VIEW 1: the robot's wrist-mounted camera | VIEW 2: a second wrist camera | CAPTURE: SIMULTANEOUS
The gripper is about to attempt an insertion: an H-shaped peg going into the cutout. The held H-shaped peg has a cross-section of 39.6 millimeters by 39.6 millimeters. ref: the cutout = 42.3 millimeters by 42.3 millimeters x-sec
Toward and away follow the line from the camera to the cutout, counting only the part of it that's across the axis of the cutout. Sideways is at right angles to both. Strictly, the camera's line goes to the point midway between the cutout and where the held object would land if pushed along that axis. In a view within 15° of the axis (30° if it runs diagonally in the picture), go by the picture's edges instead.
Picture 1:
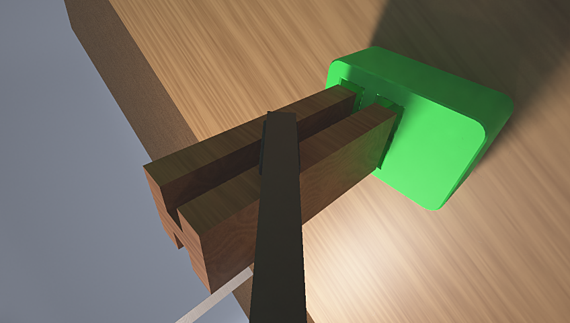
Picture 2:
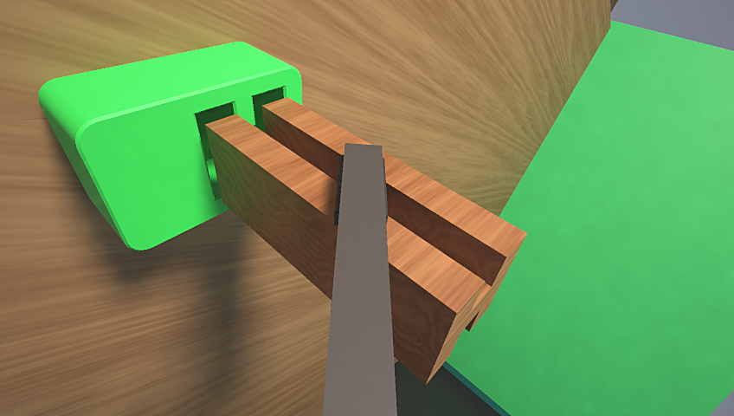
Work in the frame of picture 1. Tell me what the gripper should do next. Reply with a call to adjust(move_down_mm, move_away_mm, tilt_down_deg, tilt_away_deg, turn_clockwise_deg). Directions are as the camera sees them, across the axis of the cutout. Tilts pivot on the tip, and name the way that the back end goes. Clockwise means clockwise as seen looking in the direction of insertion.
adjust(-0.7, 0.9, 0, 0, 0)
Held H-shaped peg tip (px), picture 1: x=357, y=127
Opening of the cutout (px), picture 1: x=360, y=123
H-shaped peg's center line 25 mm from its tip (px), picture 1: x=330, y=143
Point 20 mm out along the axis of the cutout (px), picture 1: x=340, y=135
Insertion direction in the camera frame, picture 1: [0.73, -0.41, 0.55]
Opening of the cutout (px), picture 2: x=249, y=143
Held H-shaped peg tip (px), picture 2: x=254, y=150
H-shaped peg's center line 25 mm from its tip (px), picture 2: x=290, y=175
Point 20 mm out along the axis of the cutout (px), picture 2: x=276, y=162
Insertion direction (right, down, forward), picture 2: [-0.73, -0.50, 0.47]
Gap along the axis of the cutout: 5 mm
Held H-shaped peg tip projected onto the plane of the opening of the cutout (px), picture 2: x=247, y=145
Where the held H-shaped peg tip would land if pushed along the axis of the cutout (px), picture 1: x=362, y=124
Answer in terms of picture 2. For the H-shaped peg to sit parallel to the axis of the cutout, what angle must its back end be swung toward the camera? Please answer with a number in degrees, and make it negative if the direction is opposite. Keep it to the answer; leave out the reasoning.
0
